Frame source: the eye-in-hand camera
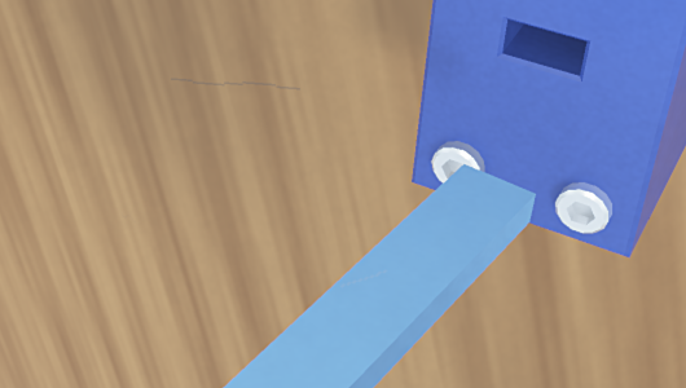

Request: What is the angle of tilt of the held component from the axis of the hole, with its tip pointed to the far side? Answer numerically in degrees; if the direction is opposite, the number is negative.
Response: 1
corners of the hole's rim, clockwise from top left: [506, 20], [585, 43], [578, 78], [500, 55]
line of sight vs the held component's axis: 40 degrees
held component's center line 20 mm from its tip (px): [382, 305]

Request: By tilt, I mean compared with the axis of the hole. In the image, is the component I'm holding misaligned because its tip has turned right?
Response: Yes

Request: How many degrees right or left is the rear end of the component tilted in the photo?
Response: 8° left.
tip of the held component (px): [497, 191]
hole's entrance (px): [542, 49]
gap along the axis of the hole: 19 mm
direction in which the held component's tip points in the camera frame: [0.63, -0.44, 0.64]

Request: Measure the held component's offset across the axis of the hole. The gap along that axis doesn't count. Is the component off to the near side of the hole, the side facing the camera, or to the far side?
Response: far

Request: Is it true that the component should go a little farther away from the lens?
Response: No
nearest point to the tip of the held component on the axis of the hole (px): [469, 153]
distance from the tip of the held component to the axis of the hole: 4 mm
